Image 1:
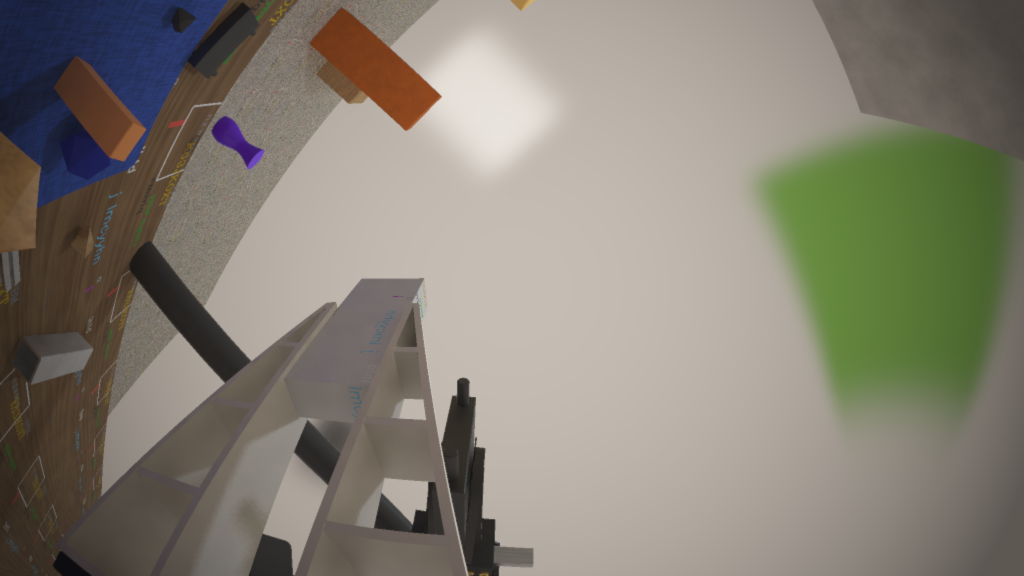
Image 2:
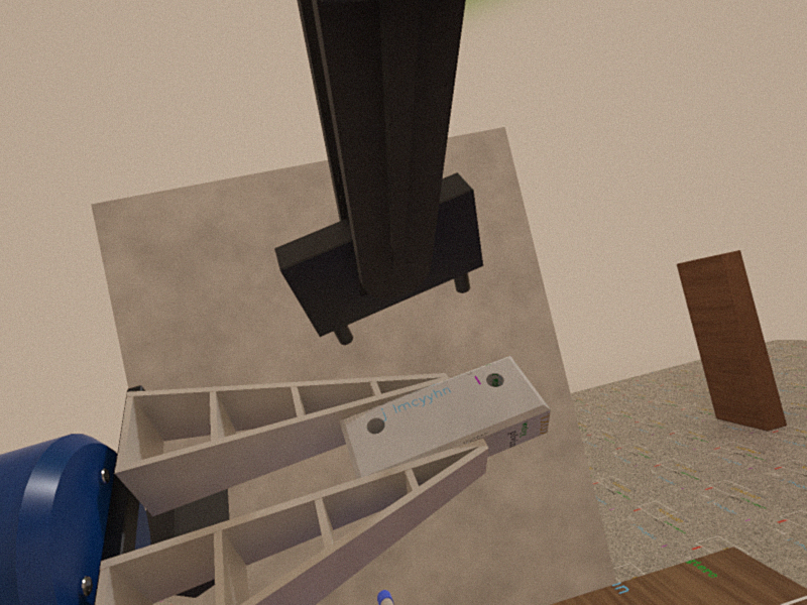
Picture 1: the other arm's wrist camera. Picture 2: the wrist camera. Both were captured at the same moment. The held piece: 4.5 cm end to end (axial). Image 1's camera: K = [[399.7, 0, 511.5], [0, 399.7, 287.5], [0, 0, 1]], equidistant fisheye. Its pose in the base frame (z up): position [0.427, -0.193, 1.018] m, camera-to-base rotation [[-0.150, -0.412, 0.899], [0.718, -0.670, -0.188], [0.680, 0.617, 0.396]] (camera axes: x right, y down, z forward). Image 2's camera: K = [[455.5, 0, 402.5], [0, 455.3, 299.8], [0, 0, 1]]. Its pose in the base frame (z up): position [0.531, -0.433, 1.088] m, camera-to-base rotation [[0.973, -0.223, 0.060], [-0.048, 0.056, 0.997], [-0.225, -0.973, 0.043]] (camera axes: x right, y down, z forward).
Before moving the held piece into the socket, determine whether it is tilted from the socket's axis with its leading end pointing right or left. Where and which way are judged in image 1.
Right
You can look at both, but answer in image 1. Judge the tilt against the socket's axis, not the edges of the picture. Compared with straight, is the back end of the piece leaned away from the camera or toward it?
Toward the camera
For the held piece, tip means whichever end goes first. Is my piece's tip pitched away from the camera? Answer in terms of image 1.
Yes.
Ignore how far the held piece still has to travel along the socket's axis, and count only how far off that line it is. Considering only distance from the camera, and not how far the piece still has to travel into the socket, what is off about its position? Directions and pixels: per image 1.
It is too close to the camera
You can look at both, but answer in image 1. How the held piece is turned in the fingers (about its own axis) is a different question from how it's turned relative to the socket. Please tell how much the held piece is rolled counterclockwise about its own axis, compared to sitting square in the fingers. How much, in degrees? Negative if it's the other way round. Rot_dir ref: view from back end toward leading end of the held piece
0
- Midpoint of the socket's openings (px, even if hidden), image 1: [384, 359]
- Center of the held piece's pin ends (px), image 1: [457, 411]
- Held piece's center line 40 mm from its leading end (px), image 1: [456, 484]
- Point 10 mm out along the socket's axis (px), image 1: [389, 381]
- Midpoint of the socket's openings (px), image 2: [436, 402]
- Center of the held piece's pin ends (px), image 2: [405, 314]
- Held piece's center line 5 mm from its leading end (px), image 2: [402, 305]
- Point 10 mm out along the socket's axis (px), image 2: [434, 385]
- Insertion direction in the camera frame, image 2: [0.13, 0.74, 0.65]
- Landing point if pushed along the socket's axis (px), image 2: [412, 356]
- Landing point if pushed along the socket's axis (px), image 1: [452, 361]
